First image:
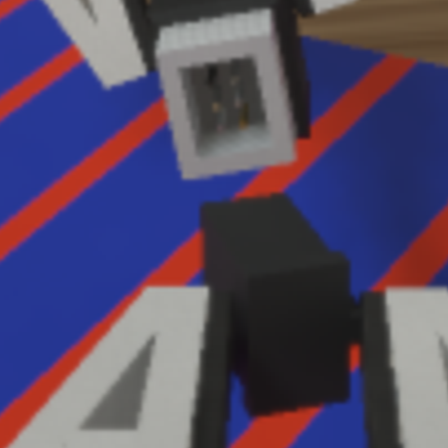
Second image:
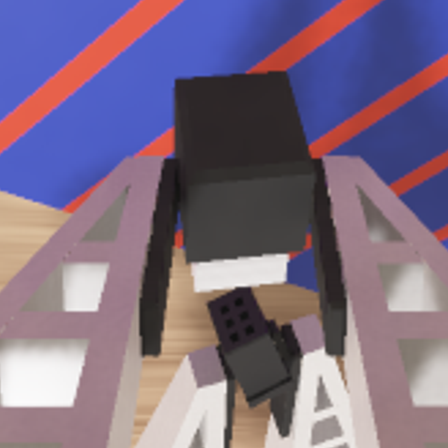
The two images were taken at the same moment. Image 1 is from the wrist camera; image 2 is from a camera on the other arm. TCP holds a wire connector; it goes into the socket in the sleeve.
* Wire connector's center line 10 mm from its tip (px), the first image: x=277, y=305
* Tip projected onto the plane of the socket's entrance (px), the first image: x=251, y=131
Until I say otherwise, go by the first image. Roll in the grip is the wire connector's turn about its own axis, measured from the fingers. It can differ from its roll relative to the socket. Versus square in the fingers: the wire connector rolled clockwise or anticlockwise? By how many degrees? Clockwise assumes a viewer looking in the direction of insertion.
Anticlockwise, 1 degree
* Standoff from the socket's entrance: 23.9 mm
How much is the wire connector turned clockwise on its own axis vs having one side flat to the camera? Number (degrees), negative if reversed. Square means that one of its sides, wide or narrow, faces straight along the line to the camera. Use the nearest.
29
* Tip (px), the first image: x=243, y=250
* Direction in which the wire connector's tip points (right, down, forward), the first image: [-0.29, -0.15, 0.95]
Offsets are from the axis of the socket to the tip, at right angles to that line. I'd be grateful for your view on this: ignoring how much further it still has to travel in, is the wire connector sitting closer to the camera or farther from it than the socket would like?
farther
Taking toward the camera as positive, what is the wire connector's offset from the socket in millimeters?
-2.3 mm
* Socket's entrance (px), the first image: x=225, y=107
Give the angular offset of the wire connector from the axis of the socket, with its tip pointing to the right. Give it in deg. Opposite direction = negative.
-18
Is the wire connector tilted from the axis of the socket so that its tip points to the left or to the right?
Left
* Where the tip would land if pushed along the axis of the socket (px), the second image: x=244, y=220
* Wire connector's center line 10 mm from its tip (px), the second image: x=252, y=349
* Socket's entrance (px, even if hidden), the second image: x=232, y=240
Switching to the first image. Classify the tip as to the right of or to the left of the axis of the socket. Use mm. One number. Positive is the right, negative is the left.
2.9
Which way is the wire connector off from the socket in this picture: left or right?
right
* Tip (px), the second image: x=236, y=317
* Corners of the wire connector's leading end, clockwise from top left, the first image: x=199, y=201, x=284, y=190, x=285, y=297, x=201, y=310
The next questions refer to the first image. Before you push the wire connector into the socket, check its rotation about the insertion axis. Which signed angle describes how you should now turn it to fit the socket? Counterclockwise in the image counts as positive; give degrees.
+10°
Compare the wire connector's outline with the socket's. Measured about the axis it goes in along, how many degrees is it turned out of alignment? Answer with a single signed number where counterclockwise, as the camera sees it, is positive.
-10 degrees
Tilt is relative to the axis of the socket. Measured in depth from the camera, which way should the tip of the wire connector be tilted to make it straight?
Toward the camera
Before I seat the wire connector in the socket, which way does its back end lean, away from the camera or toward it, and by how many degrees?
Toward the camera, by 6 degrees.
